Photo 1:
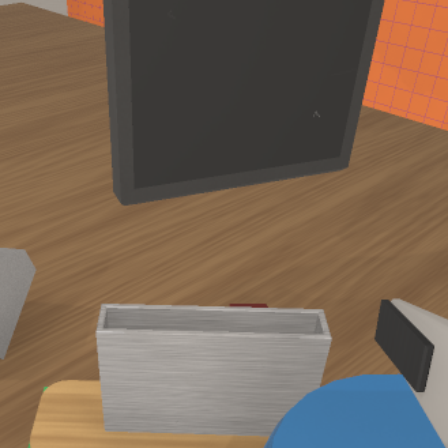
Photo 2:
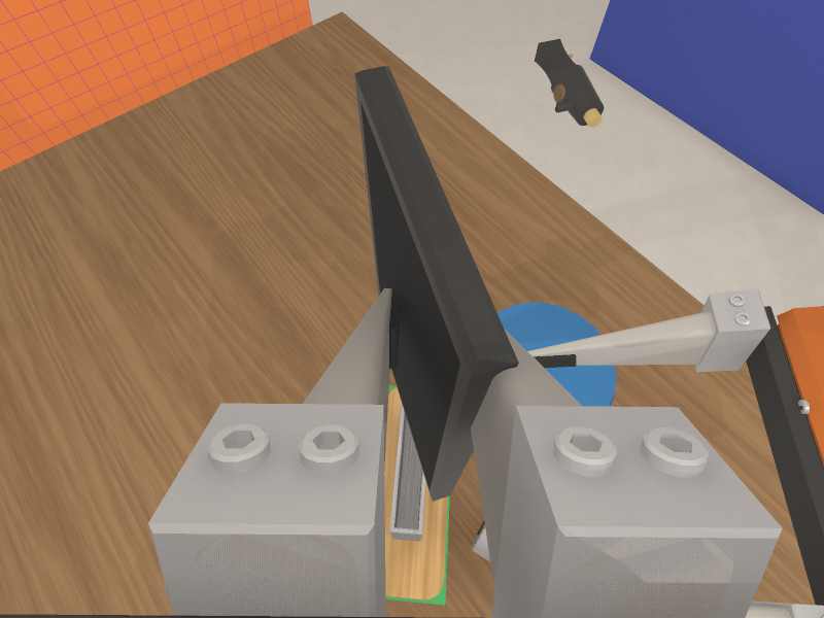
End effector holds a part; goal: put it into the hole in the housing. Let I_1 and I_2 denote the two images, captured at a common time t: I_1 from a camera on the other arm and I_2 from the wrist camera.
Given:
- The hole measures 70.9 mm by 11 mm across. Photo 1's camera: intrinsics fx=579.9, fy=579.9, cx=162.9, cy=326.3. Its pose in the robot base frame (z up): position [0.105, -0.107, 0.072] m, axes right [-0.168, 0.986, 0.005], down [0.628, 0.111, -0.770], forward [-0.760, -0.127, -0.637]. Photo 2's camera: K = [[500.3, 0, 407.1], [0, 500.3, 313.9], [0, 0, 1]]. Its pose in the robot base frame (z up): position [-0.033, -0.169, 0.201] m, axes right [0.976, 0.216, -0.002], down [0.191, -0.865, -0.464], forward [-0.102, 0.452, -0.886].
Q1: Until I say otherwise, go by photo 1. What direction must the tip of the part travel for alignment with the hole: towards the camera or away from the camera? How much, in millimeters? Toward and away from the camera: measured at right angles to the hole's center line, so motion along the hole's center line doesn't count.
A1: 0 mm
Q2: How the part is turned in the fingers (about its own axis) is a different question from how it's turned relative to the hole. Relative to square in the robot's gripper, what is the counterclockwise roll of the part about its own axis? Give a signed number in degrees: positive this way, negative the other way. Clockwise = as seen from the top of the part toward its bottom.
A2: 17
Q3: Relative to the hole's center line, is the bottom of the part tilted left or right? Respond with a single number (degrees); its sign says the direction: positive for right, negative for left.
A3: 0
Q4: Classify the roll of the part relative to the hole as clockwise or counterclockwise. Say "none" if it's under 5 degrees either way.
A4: Counterclockwise
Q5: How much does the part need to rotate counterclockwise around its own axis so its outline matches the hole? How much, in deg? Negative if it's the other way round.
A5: -22
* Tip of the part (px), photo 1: (234, 183)
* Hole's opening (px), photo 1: (212, 319)
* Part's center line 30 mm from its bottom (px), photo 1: (245, 68)
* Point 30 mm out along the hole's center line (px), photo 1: (218, 240)
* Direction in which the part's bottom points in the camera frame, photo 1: [-0.01, 0.77, 0.64]
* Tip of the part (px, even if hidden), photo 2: (414, 415)
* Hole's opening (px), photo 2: (412, 450)
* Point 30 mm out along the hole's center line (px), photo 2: (413, 434)
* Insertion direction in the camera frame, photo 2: [0.00, 0.46, 0.89]
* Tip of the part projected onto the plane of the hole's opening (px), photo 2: (413, 443)
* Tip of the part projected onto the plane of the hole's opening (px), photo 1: (222, 320)
